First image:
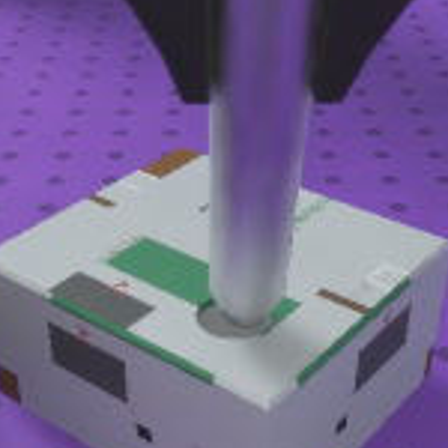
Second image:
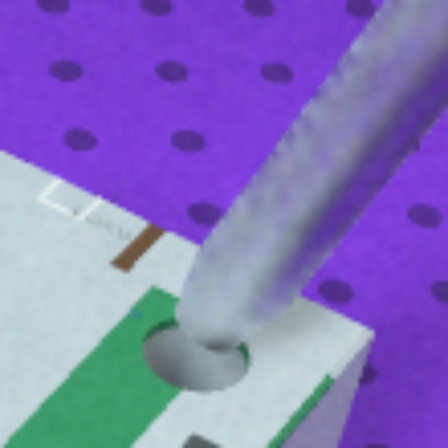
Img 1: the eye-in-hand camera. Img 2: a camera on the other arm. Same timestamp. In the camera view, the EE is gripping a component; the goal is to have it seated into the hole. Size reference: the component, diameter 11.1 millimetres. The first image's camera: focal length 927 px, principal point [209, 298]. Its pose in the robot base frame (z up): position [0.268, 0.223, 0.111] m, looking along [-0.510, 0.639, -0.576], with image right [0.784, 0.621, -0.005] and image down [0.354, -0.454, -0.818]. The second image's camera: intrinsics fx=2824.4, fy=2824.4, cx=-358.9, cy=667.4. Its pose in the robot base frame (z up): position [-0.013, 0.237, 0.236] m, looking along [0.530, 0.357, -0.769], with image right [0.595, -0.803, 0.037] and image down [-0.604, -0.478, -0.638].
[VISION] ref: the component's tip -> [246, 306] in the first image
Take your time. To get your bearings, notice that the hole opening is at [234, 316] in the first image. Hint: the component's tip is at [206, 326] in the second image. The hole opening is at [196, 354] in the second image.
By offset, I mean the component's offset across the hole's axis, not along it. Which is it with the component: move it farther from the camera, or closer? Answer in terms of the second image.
Move it closer to the camera, 1.9 mm.
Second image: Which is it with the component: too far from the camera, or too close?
Too far from the camera, 1.9 mm.
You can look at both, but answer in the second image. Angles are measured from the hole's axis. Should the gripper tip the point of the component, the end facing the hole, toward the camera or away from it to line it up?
Away from it
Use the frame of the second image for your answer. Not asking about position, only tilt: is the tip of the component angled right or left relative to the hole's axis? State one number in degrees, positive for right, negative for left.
-20
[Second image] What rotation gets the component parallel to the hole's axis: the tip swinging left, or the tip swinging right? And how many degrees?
20° right
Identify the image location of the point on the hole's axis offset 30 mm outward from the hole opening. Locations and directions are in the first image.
[236, 131]
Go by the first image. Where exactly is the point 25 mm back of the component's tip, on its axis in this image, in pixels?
[253, 196]
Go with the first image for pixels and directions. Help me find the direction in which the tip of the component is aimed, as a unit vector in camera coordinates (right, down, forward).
[0.00, 0.56, 0.83]
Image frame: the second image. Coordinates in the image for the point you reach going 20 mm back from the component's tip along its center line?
[311, 189]
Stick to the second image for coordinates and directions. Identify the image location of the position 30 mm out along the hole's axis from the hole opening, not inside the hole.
[253, 131]
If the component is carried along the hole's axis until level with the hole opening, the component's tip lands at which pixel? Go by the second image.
[201, 342]
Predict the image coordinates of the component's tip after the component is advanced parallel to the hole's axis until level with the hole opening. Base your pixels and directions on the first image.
[245, 319]
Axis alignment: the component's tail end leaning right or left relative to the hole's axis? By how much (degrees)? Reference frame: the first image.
1° right
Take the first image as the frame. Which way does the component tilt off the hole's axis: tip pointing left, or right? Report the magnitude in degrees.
1° left
